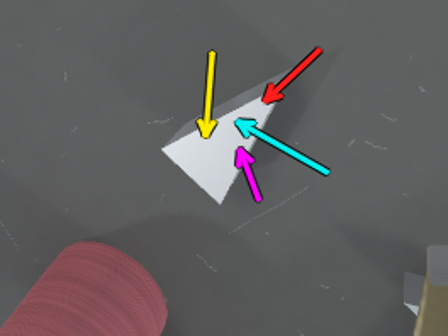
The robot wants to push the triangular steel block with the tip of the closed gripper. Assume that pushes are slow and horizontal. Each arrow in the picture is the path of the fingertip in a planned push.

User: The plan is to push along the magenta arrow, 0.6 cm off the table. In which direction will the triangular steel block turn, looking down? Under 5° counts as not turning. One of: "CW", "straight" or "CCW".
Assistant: CW
